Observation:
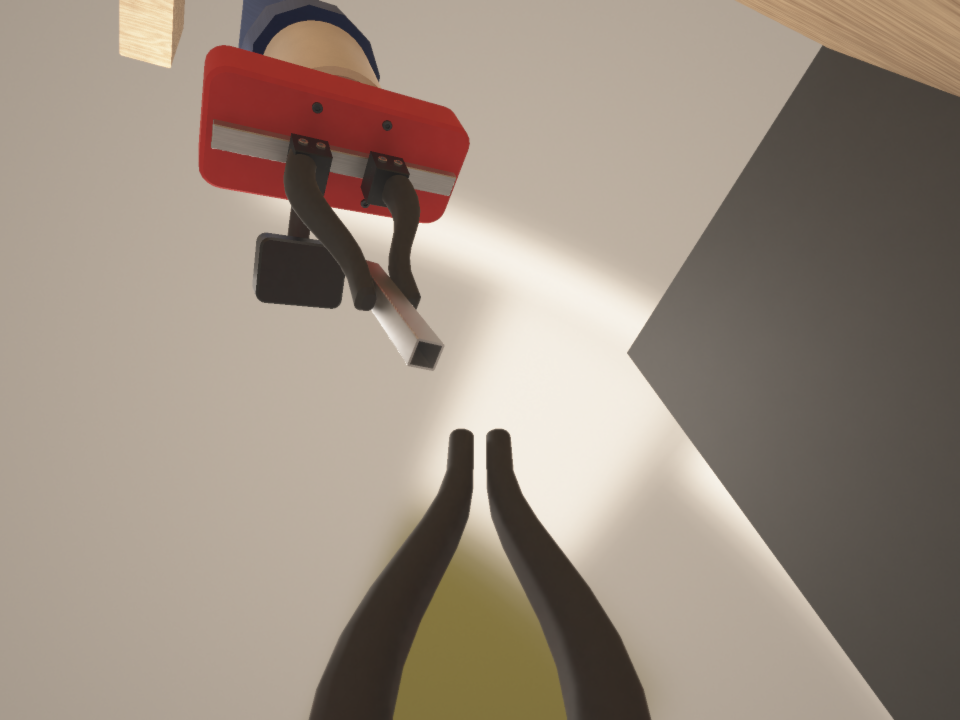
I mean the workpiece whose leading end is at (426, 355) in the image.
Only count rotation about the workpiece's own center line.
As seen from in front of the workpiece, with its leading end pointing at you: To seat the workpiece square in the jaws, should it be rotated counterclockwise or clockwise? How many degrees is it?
Counterclockwise, 9°
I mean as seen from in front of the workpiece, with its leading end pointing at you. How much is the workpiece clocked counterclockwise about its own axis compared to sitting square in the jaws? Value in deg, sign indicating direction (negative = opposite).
-9
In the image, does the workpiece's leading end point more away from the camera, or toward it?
Toward
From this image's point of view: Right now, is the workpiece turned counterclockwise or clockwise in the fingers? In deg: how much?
Clockwise, 9°
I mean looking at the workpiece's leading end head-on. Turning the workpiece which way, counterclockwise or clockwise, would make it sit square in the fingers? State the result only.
Counterclockwise
